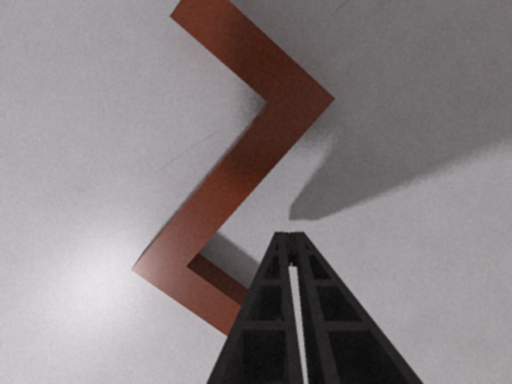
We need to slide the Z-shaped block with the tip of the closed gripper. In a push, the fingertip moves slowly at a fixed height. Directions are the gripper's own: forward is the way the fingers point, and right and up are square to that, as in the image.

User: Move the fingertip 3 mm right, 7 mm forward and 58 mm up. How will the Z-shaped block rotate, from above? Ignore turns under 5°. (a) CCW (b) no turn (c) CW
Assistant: a

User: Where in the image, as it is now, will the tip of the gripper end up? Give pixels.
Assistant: [301, 84]

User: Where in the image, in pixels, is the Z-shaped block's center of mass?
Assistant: [226, 185]

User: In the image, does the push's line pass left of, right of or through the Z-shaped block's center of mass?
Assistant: Right of it

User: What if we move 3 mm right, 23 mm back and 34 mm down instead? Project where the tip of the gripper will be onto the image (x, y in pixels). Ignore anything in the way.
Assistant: [298, 346]
